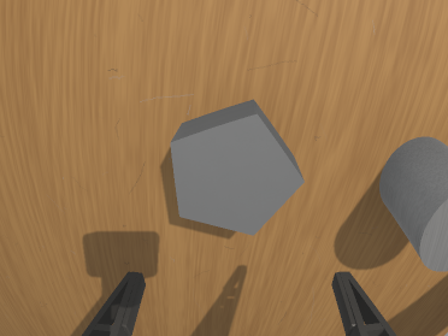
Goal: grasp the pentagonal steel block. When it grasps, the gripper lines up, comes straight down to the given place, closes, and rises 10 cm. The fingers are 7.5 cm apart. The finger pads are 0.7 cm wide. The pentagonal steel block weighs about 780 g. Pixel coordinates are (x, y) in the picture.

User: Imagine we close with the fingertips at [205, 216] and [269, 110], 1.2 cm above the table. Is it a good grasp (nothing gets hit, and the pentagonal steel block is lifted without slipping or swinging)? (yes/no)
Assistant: yes
